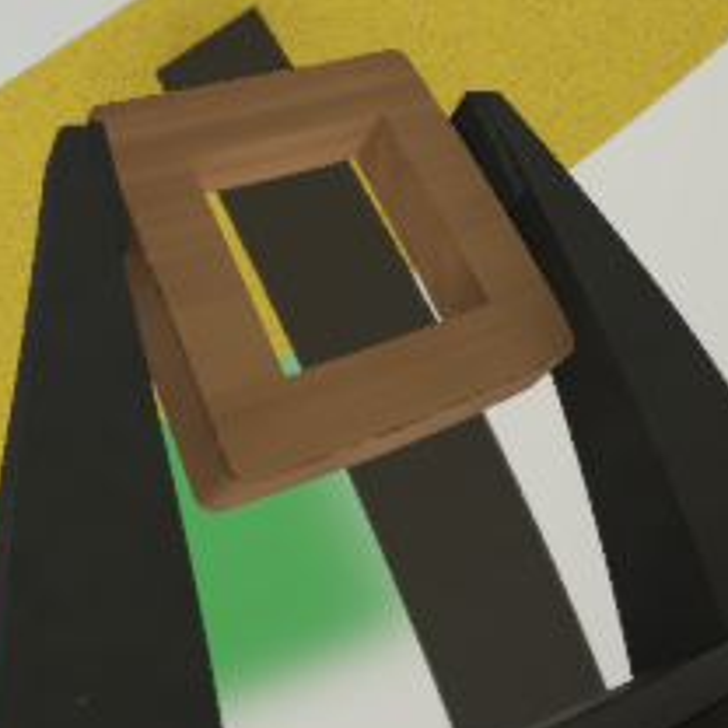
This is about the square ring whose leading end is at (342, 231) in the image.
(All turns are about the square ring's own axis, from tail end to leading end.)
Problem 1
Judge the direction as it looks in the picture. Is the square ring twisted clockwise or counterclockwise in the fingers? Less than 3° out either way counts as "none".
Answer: counterclockwise
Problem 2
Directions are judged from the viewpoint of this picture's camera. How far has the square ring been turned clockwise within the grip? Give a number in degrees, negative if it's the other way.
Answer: -8
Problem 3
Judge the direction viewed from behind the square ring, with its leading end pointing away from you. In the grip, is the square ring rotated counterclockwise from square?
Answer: no
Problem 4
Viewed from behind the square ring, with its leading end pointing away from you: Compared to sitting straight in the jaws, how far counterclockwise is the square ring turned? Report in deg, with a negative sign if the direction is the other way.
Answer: -8
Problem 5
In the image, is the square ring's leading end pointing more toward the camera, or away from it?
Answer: toward
